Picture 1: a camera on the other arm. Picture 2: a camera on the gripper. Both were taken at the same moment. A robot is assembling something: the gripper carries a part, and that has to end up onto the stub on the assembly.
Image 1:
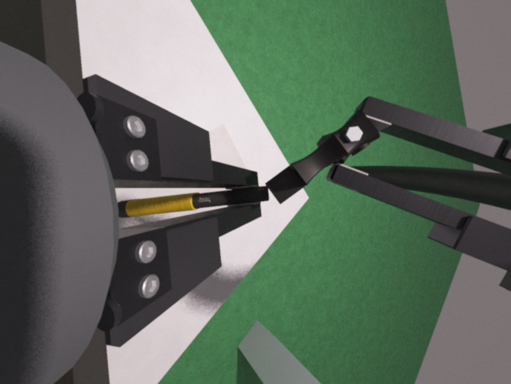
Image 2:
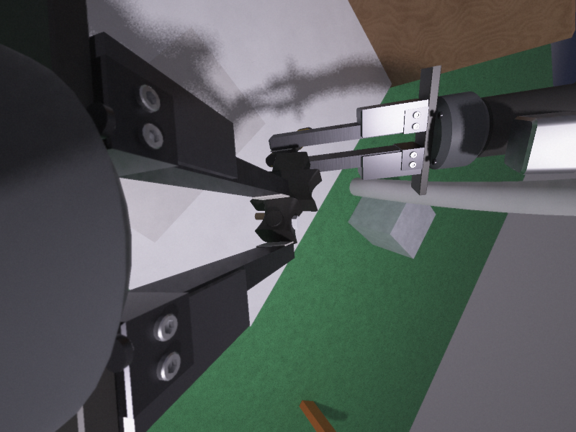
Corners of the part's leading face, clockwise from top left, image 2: [276, 153], [306, 151], [310, 165], [282, 166]
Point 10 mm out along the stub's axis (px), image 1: [281, 191]
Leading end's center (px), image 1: [272, 194]
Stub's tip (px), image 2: [276, 160]
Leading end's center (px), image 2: [293, 159]
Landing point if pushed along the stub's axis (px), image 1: [266, 194]
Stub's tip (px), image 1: [267, 193]
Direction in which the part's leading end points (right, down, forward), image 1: [-0.80, 0.59, 0.07]
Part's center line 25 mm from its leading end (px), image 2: [288, 184]
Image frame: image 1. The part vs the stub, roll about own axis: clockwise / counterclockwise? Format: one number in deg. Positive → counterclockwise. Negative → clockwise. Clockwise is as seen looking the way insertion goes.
-4
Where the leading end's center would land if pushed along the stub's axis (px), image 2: [295, 157]
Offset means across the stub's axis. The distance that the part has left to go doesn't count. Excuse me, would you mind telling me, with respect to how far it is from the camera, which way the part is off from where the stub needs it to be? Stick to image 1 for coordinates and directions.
Too near the camera
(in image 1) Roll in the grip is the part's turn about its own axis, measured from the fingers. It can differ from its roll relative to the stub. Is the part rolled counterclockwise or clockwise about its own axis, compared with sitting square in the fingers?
Clockwise
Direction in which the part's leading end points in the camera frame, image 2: [0.18, -0.86, 0.48]
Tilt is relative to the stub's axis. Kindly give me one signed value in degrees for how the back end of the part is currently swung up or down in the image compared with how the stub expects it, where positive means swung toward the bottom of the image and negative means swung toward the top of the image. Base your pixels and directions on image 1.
-30°
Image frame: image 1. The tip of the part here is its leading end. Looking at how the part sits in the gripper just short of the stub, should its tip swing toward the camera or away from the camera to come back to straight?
Its tip should swing 2° away from the camera.
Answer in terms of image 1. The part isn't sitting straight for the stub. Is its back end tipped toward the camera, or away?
Away
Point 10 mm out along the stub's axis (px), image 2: [272, 164]
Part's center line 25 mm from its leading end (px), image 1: [304, 170]
